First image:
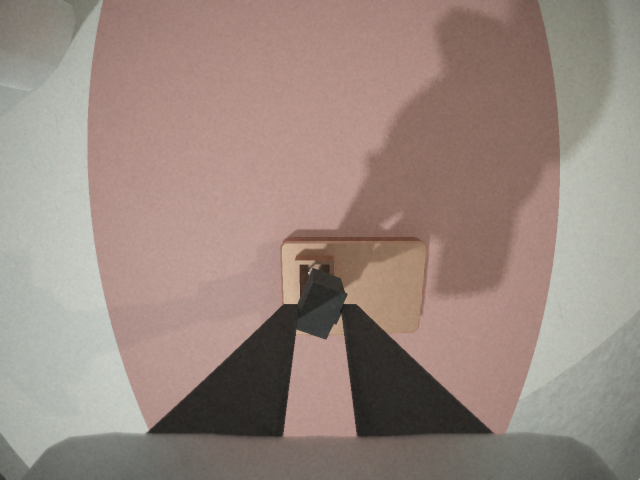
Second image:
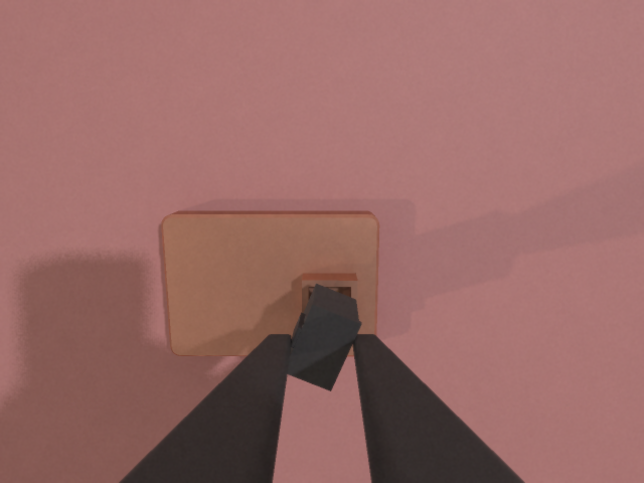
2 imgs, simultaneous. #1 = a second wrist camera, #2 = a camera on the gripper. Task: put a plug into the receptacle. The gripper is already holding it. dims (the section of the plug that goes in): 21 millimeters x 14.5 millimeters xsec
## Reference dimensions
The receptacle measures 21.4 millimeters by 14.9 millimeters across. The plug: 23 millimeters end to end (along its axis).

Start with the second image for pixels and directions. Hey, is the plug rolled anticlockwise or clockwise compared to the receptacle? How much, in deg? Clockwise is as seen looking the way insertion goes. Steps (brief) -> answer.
Across its leading end, its midline runs from (304, 310) to (344, 326)
Matched to the receptacle, that would run from (302, 318) to (345, 318)
So it's rolled about 22° clockwise
=> Clockwise, 22°
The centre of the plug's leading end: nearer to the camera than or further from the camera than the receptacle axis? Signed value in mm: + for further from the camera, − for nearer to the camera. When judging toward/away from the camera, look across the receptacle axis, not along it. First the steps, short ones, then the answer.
The second image: leading end at (324, 318), receptacle at (329, 315)
The first image: leading end at (318, 291), receptacle at (314, 285)
Let g be the gap along the axis, d the offset away from the second image's camera, and s the offset to the right in the second image
s ≈ -1.9 mm
In the second image it looks 0.8 mm out along the axis: 0.36 g + 0.93 d + 0.02 s = 0.8
In the first image it looks 3.2 mm out along the axis: 0.34 g - 0.94 d + 0.07 s = 3.2
Solving: g = 5.9 mm, d = -1.4 mm
=> -1.4
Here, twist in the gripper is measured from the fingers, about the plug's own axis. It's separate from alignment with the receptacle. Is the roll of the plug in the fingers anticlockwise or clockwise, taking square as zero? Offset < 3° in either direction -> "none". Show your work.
Across its leading end, its midline runs from (304, 310) to (344, 326)
Square in the fingers, that would run from (302, 318) to (345, 318)
So it's rolled about 22° clockwise
=> Clockwise
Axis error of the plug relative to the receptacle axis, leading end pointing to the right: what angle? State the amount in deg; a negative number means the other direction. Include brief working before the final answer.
Leading end at (324, 318)
20 mm back along its center line: (322, 343)
If it were straight, that would be at (324, 344)
The difference has a component of 2.1 px to the left
At about 3.42 px/mm, that's 2.1 / 3.42 = 0.6 mm
Its rear end leans asin(0.6 / 20) = 2° that way, so its leading end points to the right
=> 2
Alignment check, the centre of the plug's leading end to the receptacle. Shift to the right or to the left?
Right
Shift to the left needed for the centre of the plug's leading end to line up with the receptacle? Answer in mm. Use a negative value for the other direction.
-1.9
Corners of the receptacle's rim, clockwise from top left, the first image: (299, 264), (329, 264), (329, 304), (300, 304)
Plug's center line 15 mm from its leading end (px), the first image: (319, 304)
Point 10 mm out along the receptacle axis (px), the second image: (330, 327)
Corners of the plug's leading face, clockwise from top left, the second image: (316, 282), (356, 299), (332, 353), (292, 337)
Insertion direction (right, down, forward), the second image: [0.00, -0.20, 0.98]
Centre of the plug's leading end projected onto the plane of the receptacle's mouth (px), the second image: (324, 312)
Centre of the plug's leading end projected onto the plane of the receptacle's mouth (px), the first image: (318, 287)
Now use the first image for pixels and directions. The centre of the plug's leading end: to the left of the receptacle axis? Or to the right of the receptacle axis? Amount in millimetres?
Right, 2.0 mm
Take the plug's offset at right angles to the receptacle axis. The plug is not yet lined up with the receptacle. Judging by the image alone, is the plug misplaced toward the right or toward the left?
Toward the right
